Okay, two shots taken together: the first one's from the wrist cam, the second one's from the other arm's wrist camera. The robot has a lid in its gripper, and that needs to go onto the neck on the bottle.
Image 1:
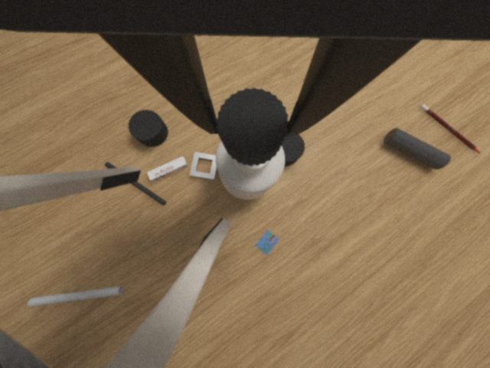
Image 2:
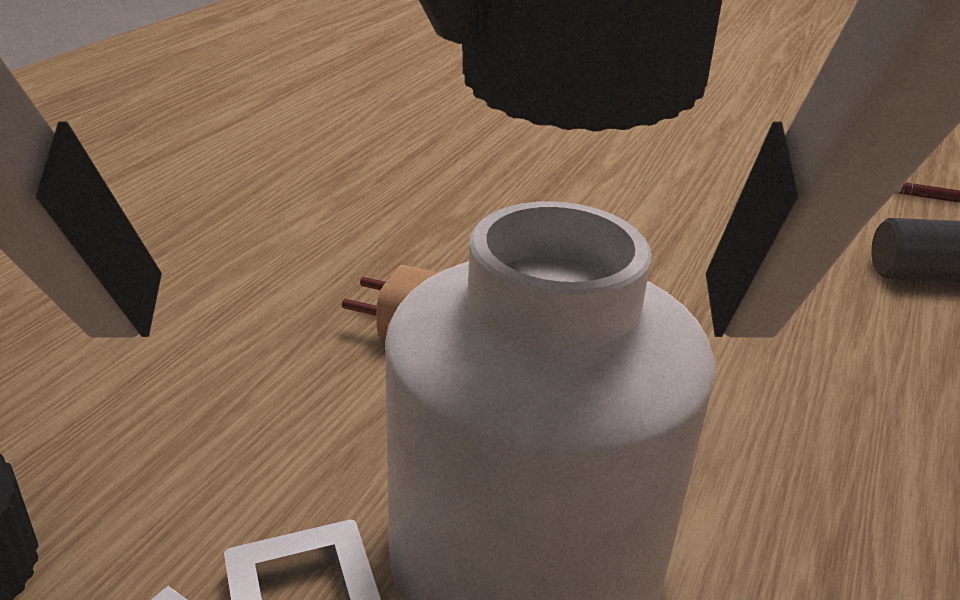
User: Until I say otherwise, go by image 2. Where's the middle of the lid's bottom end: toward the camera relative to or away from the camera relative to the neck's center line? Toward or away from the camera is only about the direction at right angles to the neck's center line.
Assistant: toward

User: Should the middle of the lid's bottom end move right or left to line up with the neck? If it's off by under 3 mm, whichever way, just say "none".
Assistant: none

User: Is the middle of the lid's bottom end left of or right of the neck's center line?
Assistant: right

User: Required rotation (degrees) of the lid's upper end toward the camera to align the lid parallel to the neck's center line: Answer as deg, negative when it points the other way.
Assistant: -6

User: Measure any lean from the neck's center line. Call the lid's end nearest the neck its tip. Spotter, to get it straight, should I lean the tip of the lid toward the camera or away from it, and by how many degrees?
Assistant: Toward the camera, 6°

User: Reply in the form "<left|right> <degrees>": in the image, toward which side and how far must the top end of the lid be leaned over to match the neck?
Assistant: right 2
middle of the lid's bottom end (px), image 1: (252, 136)
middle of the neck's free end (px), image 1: (252, 149)
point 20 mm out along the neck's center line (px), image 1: (253, 142)
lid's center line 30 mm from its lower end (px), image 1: (252, 121)
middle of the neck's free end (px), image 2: (560, 241)
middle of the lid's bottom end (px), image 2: (583, 72)
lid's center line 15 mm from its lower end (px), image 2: (589, 5)
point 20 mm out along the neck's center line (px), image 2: (568, 170)
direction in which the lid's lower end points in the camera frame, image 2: [0.00, 0.77, 0.63]
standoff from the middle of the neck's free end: 47.0 mm
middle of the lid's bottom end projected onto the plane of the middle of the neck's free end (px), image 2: (562, 255)
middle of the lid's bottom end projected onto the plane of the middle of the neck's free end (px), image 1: (249, 154)

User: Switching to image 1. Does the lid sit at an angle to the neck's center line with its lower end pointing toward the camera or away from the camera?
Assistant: away

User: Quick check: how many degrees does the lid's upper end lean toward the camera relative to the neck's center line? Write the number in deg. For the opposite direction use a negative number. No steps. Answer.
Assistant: +5

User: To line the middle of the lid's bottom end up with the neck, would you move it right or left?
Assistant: right

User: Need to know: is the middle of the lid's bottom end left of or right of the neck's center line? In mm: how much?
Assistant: left, 2.2 mm

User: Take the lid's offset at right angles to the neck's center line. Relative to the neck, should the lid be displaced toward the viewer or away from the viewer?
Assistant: Away from the viewer

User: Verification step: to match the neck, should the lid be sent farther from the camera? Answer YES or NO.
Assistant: YES
